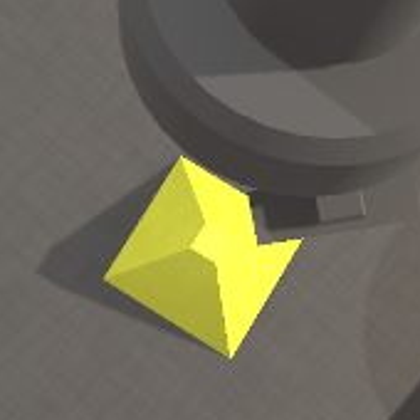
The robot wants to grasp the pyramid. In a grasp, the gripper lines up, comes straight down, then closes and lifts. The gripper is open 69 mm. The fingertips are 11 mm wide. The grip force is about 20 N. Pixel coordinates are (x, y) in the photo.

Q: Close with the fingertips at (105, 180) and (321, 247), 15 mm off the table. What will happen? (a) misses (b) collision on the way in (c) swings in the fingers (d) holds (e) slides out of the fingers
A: e
